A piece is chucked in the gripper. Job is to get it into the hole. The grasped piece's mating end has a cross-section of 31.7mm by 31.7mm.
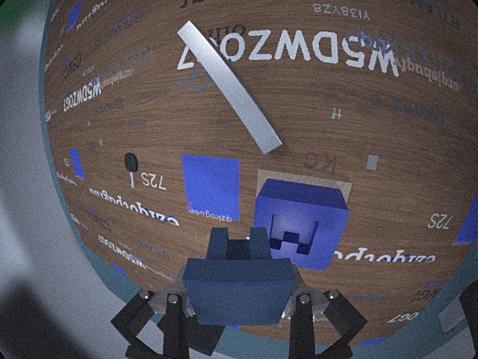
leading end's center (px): (238, 246)
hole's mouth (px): (291, 236)

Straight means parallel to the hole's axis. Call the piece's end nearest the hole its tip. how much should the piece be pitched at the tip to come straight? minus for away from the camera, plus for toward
+3.3°
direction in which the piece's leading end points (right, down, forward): [0.00, -0.38, 0.92]
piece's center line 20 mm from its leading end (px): (238, 271)

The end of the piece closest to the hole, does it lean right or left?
It leans left.

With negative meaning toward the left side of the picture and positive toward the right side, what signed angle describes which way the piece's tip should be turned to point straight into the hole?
+18.8°
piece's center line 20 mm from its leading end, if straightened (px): (227, 269)
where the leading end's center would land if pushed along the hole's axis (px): (249, 225)
